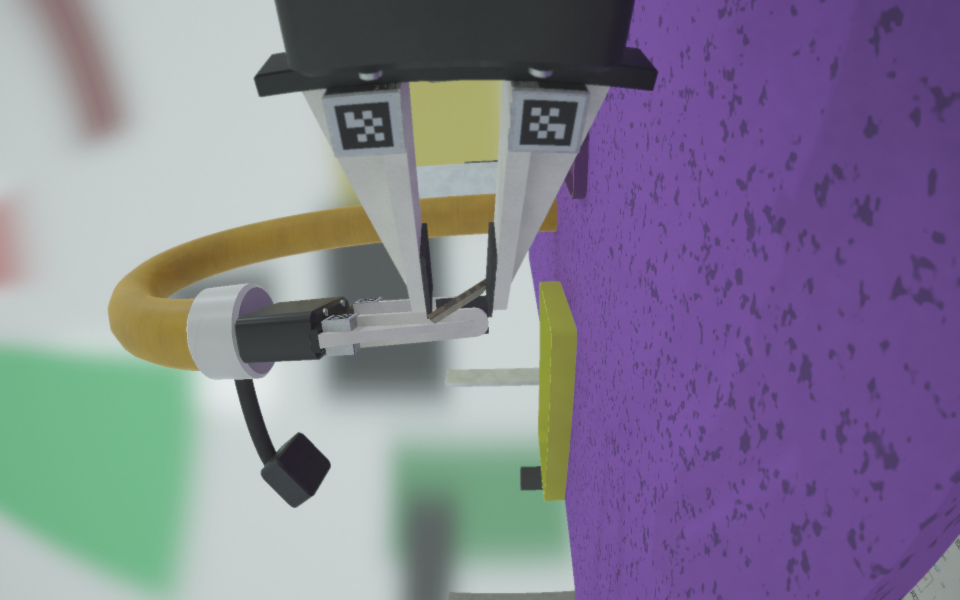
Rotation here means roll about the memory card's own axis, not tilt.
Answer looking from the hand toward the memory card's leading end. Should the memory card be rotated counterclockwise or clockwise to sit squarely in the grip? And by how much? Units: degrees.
31° clockwise
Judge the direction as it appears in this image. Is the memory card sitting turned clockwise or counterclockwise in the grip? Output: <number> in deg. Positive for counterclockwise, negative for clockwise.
31
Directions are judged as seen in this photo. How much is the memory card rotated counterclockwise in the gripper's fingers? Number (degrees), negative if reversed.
31
